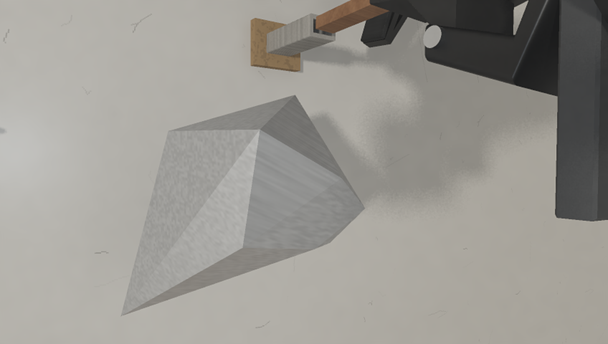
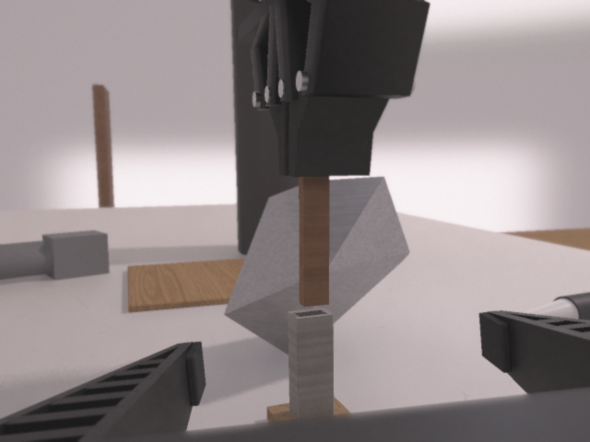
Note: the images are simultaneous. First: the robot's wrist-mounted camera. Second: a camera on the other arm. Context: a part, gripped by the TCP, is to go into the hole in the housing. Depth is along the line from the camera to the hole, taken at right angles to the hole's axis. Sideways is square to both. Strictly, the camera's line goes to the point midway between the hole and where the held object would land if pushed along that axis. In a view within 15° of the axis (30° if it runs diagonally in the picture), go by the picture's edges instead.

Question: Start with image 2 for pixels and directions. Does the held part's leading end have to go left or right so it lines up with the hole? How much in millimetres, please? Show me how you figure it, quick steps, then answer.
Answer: Tip at [314, 303], hole at [310, 313]
Gap along the axis ≈ 2.6 mm
Pushed straight in, it lands at [314, 312]
Its miss has a component of 3.9 px right
Scale that way ≈ 3.5 px/mm
Offset = 3.9 / 3.5 = 1.1 mm
So: 1.1 mm left
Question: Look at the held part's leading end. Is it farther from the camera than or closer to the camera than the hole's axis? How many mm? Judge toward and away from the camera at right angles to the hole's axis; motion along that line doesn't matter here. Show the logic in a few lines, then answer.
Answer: Image 2: tip at [314, 303], hole at [310, 313]
Image 1: tip at [324, 25], hole at [323, 27]
Let g be the gap along the axis, d the offset away from image 2's camera, and s the offset to the right in image 2
s ≈ 1.1 mm
In image 2 it looks 2.6 mm out along the axis: 0.96 g + 0.27 d = 2.6
In image 1 it looks 0.8 mm out along the axis: 0.65 g - 0.56 d - 0.51 s = 0.8
Solving: g = 2.6 mm, d = 0.5 mm
So: 0.5 mm farther
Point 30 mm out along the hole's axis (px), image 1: [385, 2]
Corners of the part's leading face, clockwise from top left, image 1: [316, 16], [333, 21], [333, 33], [315, 28]
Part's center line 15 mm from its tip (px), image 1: [354, 12]
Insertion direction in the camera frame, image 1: [-0.57, -0.03, 0.82]
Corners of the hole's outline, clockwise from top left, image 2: [294, 312], [320, 309], [326, 313], [300, 316]
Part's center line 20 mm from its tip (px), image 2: [314, 234]
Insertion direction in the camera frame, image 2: [0.01, 0.99, 0.11]
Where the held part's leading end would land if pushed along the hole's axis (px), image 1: [320, 27]
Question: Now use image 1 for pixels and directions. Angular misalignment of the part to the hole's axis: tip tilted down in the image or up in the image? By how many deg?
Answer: 1 degree down
